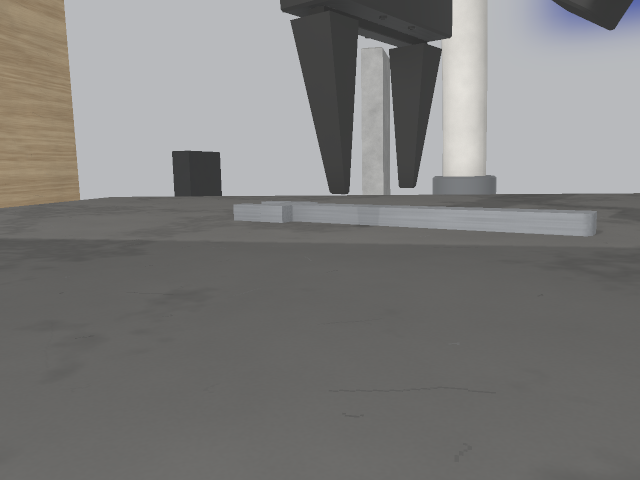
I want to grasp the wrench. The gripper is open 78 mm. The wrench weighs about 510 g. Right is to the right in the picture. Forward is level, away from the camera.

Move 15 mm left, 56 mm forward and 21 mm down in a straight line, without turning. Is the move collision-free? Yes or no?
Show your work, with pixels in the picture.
Path of the gripper's tip: [376, 190] to [349, 214]
Height above the table: 22 mm to 1 mm
After 44 mm, a finger hits the wrench at [316, 205].
Answer: No
